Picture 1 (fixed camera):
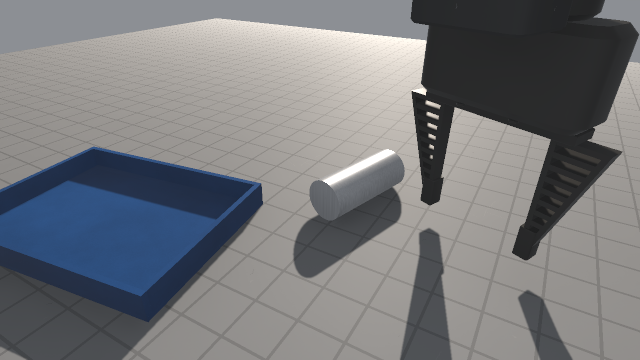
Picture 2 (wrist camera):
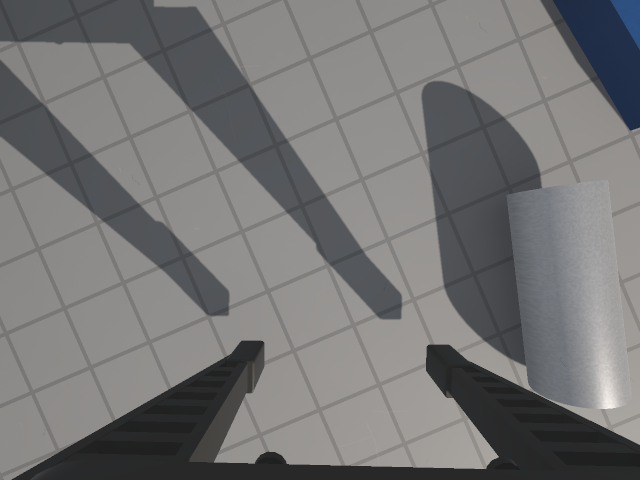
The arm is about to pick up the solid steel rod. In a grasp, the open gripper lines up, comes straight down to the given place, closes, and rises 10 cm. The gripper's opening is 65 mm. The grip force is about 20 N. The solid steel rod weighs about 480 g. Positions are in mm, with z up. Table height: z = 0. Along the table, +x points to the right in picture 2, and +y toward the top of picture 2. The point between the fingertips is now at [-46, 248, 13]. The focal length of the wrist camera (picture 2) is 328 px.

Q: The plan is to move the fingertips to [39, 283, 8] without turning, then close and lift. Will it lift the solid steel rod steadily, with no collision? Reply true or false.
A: true
